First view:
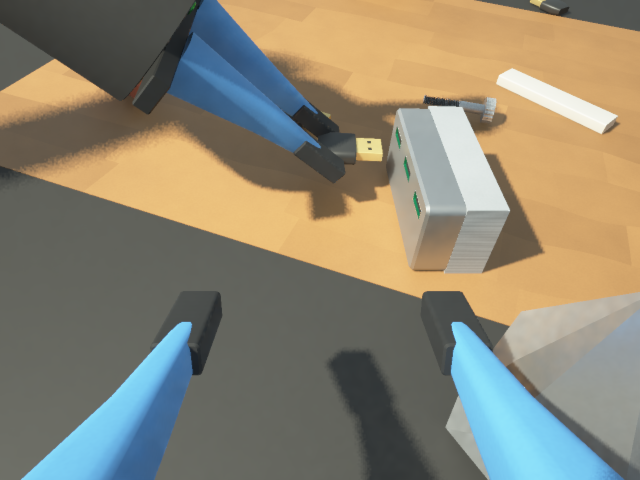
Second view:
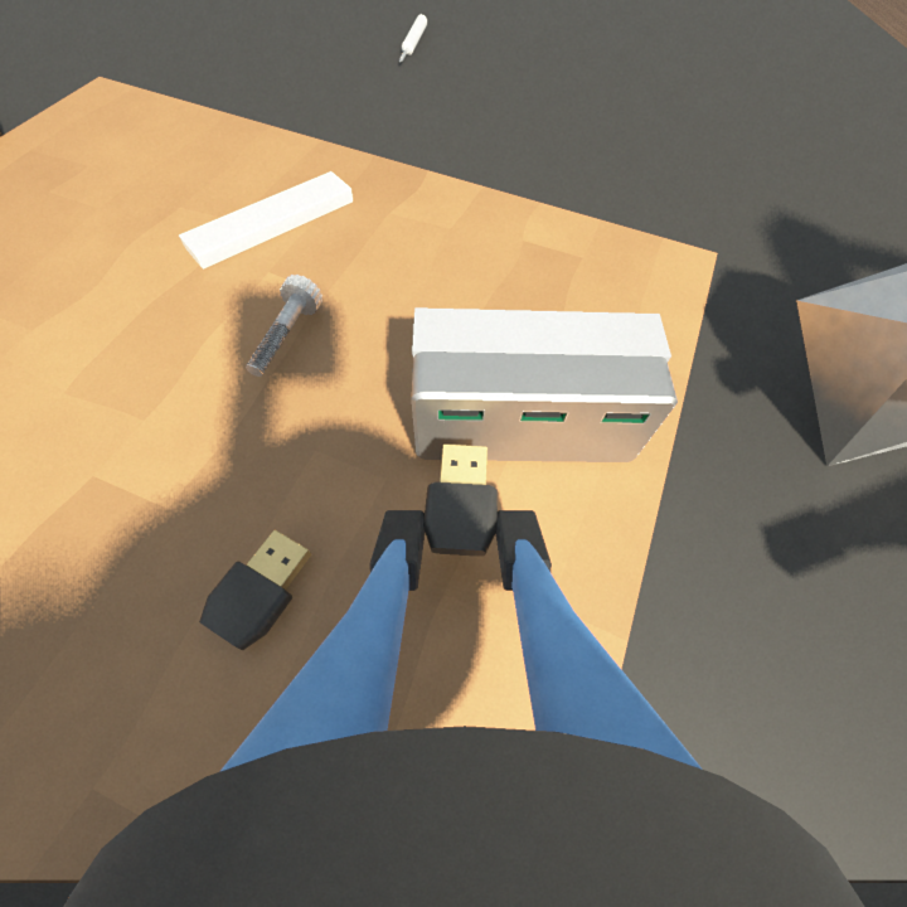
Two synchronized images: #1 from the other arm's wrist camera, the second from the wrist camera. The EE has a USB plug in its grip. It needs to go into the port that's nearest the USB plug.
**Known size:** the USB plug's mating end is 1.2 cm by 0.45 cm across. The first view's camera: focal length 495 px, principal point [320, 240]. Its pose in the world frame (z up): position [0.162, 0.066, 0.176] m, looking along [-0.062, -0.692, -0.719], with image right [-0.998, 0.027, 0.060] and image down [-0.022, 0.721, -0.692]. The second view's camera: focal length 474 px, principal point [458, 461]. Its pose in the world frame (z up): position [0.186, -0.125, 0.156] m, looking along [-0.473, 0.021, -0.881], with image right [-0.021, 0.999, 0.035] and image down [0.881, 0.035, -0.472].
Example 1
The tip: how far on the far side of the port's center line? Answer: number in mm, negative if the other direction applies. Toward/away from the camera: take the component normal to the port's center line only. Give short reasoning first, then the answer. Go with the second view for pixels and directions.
The second view: tip at [465, 449], port at [461, 415]
The first view: tip at [381, 150], port at [398, 137]
Let g be the gap along the axis, d the offset away from the second view's camera, and s the offset to the right in the second view
s ≈ 1.1 mm
In the second view it looks 9.3 mm out along the axis: 0.83 g + 0.55 d = 9.3
In the first view it looks 5.7 mm across the axis (down is positive): 0.85 d + 0.52 s = 5.7
Solving: g = 7.2 mm, d = 6.0 mm
=> +6.0

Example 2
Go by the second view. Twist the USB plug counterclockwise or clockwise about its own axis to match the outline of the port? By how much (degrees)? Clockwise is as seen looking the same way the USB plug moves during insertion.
clockwise, 2°

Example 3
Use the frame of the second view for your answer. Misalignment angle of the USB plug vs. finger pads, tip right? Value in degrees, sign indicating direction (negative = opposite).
+4

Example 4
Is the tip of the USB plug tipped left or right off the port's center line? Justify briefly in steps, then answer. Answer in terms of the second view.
Tip at [465, 449]
20 mm back along its center line: [460, 516]
If it were straight, that would be at [466, 516]
The difference has a component of 5.3 px left
At about 3.89 px/mm, that's 5.3 / 3.89 = 1.4 mm
Its rear end leans asin(1.4 / 20) = 4° that way, so its tip points right
=> right
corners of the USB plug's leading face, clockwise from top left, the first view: [380, 138], [382, 153], [381, 161], [379, 146]
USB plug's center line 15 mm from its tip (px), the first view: [348, 148]
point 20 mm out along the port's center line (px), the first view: [354, 136]
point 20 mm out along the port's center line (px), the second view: [461, 481]
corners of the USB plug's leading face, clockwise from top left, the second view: [443, 443], [487, 446], [486, 454], [443, 451]
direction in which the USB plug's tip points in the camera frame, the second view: [0.07, -0.89, 0.46]
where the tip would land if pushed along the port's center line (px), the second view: [465, 427]
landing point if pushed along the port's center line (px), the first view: [396, 150]

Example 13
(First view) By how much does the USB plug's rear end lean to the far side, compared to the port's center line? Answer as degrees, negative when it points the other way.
+4
